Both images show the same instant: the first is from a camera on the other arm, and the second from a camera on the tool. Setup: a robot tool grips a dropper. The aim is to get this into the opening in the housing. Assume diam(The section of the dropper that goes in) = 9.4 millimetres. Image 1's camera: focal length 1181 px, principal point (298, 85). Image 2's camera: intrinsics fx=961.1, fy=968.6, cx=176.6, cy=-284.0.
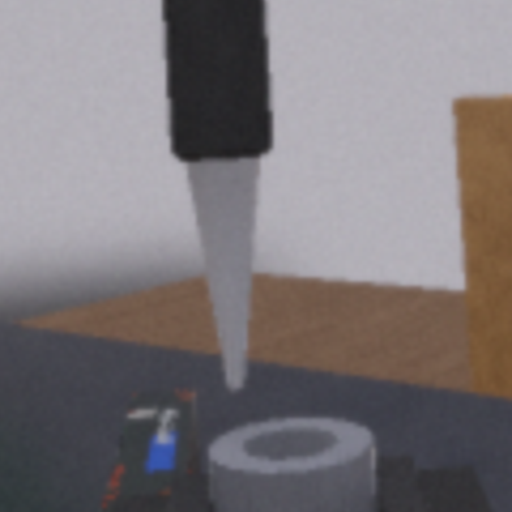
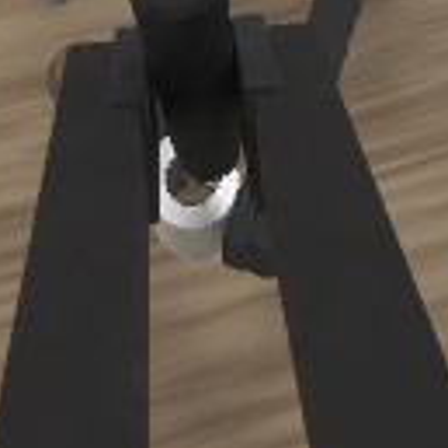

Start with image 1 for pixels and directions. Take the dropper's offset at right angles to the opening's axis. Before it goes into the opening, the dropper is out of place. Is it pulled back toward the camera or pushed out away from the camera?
Pushed out

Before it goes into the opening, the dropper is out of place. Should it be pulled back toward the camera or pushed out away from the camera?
Pulled back

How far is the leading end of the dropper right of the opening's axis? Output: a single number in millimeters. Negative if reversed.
-6

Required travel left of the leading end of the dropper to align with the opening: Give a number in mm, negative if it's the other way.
-6

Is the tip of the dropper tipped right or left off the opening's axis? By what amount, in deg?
Left, 1°

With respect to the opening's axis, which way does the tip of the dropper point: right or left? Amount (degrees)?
Left, 1°

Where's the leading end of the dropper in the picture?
(235, 387)

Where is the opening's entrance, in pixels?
(290, 443)

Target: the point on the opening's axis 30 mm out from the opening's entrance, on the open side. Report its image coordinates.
(271, 199)

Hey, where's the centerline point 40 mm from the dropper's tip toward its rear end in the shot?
(217, 62)

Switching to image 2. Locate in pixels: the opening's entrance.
(191, 177)

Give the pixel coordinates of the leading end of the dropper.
(215, 184)

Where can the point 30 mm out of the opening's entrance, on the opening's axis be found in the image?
(186, 134)

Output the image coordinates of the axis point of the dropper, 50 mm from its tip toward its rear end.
(201, 110)

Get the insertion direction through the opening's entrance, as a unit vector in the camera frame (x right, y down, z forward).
[0.05, 0.65, 0.76]

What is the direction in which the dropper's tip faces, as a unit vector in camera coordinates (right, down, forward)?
[0.08, 0.63, 0.78]

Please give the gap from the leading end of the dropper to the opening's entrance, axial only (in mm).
7 mm

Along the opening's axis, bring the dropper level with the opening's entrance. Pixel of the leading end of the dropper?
(216, 193)

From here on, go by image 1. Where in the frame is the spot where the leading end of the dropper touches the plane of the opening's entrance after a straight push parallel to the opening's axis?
(240, 445)
